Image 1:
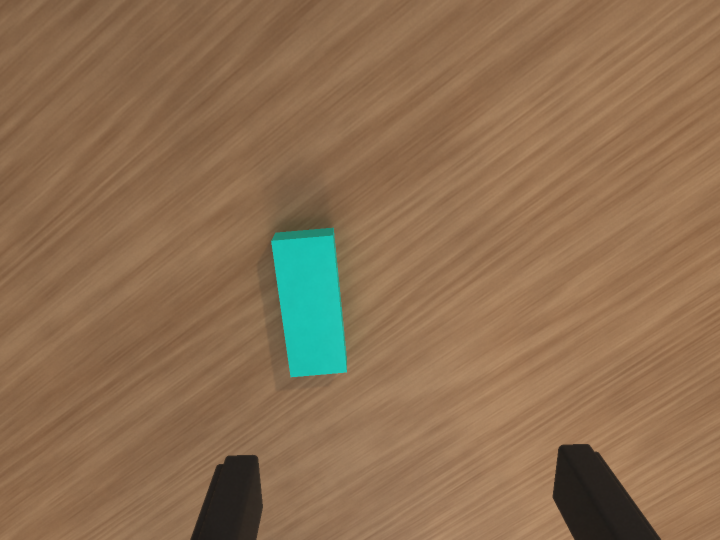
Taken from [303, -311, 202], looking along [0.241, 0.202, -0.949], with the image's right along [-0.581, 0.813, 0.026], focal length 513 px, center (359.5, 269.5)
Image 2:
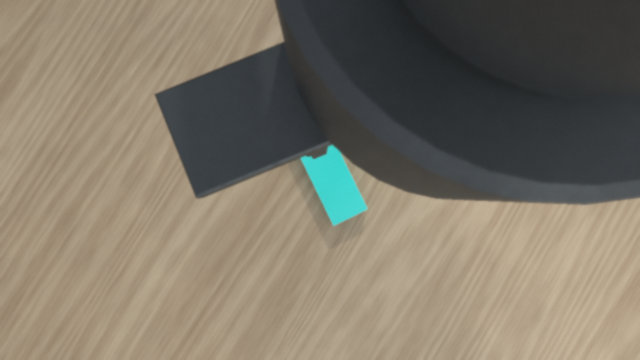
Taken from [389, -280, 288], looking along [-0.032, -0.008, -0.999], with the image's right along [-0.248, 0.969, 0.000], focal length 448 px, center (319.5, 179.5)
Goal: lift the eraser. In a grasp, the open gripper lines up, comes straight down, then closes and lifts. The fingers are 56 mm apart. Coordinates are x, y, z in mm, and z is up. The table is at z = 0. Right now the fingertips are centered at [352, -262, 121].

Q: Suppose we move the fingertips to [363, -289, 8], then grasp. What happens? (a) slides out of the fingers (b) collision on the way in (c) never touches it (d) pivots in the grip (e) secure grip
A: e

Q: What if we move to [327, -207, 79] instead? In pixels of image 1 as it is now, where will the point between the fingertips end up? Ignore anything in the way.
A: [602, 401]

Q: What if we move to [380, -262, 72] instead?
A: [331, 424]

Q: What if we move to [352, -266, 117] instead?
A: [390, 451]

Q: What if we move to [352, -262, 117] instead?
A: [406, 461]

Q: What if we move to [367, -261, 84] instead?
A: [360, 418]
